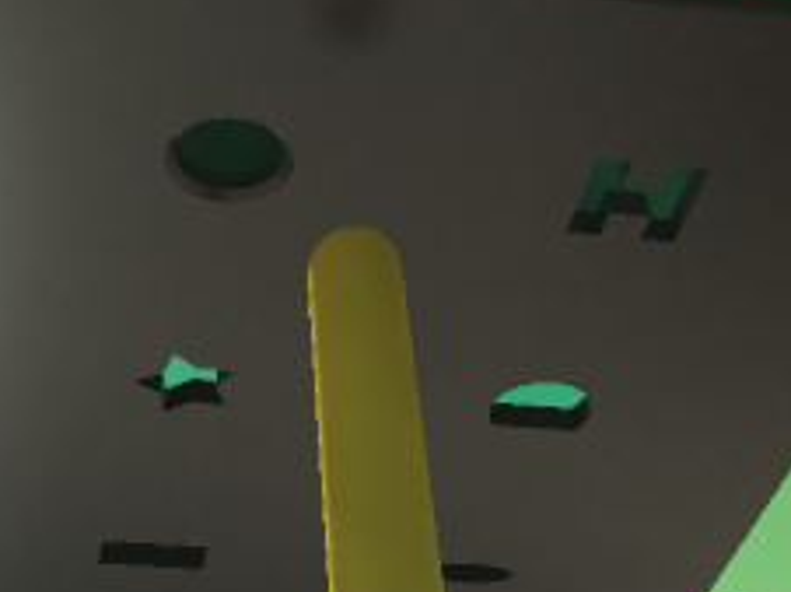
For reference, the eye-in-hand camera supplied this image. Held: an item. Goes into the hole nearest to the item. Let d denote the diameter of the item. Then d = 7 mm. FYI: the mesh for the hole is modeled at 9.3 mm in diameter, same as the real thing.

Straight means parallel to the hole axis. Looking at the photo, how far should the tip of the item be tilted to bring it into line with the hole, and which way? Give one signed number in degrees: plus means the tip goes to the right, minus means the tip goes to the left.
4.2°

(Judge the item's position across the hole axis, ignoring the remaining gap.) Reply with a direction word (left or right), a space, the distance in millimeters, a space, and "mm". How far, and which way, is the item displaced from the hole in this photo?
right 9.9 mm

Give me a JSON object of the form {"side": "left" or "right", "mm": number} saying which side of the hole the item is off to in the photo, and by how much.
{"side": "right", "mm": 9.9}

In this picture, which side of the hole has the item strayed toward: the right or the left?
It has strayed toward the right.

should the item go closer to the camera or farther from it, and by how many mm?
farther from the camera, 4.4 mm

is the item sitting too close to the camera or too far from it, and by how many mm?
too close to the camera, 4.4 mm

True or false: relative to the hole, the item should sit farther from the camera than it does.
True
